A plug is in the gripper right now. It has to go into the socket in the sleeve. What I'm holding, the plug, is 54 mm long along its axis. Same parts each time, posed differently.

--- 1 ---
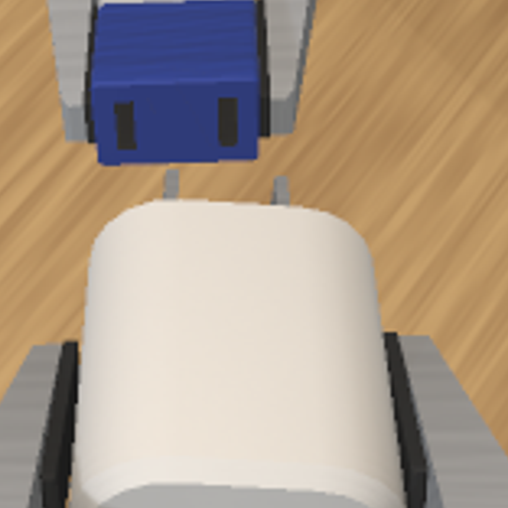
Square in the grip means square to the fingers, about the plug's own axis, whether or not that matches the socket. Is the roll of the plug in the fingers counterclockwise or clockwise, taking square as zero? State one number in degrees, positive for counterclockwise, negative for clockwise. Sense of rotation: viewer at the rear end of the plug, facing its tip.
-7

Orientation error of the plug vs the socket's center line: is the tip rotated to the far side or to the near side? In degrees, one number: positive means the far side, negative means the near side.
0
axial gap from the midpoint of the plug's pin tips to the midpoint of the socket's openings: 12.3 mm

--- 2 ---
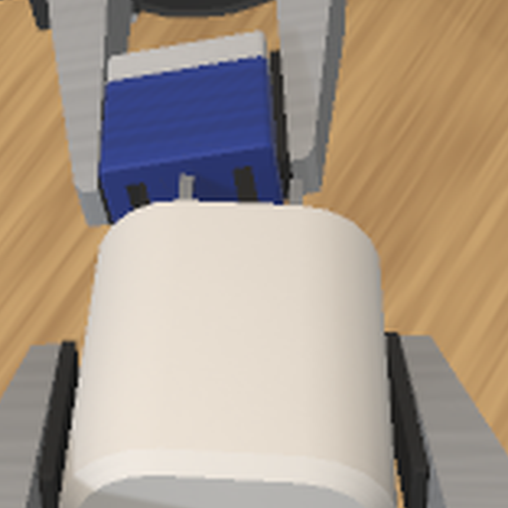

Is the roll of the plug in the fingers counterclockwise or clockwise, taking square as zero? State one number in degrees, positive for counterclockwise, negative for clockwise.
-3

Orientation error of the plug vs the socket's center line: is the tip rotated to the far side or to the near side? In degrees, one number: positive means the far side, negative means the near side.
1
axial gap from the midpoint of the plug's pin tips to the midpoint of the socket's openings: 0.5 mm

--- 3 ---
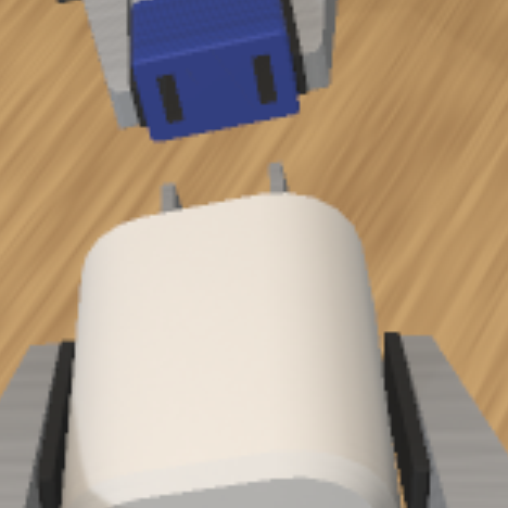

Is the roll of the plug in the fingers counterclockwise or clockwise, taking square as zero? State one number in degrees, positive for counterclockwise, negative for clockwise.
12

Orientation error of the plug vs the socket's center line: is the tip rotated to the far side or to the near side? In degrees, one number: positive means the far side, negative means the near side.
-6
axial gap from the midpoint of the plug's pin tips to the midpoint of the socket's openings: 25.7 mm

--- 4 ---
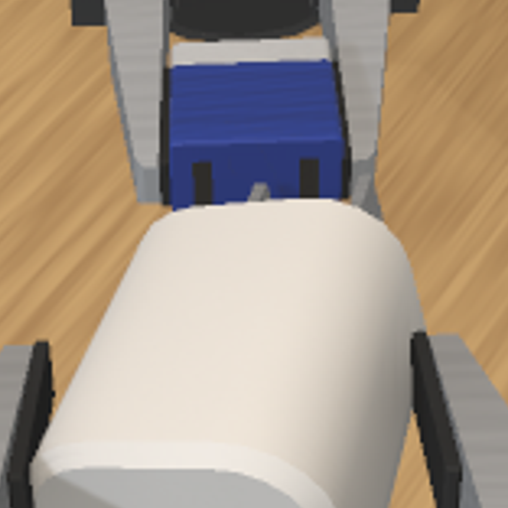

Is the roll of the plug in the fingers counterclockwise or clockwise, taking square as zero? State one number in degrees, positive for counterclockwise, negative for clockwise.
15

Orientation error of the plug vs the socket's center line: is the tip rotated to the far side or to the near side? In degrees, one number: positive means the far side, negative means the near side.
-1
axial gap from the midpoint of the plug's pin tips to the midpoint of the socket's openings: 4.5 mm

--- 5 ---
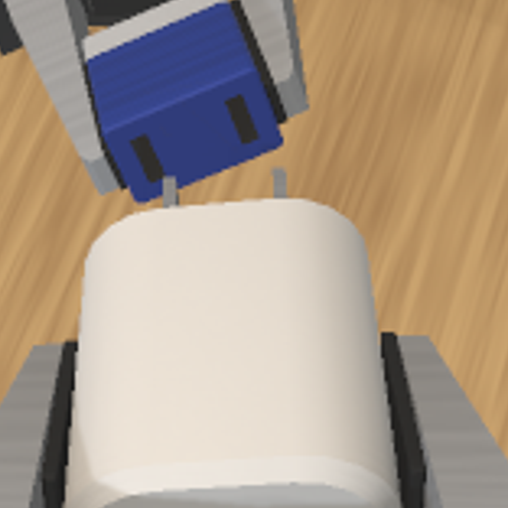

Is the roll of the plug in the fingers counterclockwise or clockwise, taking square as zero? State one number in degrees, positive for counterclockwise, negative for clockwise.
4

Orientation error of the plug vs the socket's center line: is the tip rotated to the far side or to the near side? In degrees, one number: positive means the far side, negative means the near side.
-1
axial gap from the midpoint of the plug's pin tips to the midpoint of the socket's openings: 13.1 mm

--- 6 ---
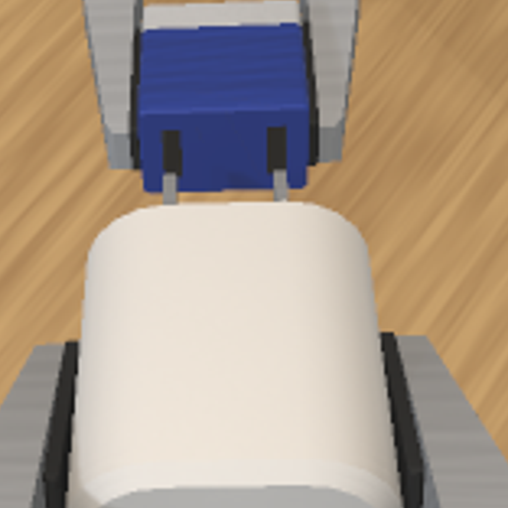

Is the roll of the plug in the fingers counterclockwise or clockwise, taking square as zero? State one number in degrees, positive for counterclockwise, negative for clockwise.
0

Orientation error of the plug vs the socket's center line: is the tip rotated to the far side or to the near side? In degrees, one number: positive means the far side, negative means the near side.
0
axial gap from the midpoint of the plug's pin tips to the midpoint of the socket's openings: 7.8 mm

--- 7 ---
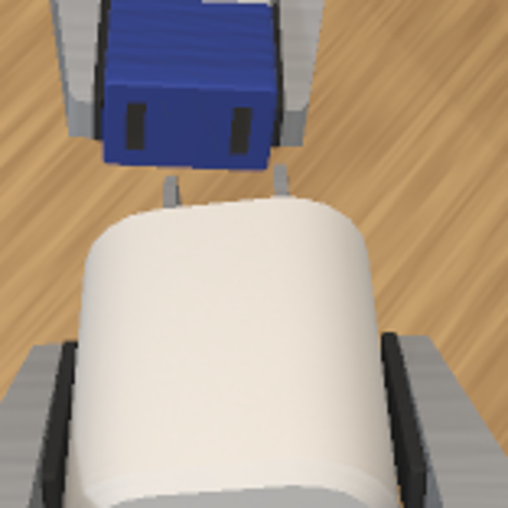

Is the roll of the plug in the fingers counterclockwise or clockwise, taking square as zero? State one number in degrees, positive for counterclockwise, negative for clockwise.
6

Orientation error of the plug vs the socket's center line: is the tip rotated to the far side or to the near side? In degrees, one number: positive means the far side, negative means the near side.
1
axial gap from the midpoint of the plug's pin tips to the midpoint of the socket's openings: 8.3 mm

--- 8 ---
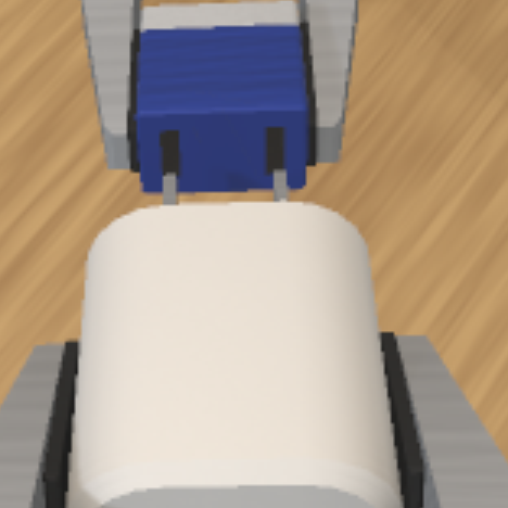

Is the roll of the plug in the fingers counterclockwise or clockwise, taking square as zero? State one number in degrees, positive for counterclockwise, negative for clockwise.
0

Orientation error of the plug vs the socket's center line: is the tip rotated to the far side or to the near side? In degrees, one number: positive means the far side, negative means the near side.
0
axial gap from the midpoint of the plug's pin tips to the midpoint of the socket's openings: 7.6 mm
